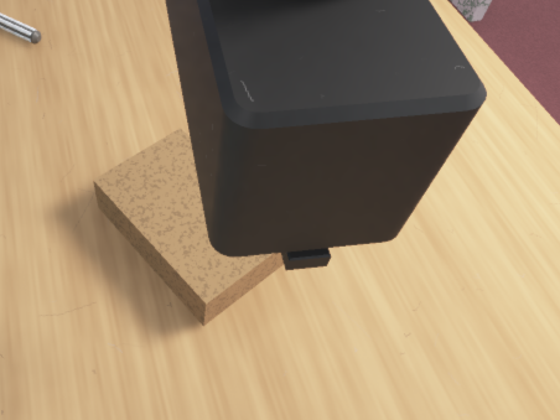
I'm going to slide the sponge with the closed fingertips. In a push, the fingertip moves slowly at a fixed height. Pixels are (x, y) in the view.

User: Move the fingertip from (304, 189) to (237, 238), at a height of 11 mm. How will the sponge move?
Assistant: It slides, and turns clockwise by about 25° (seen from above).
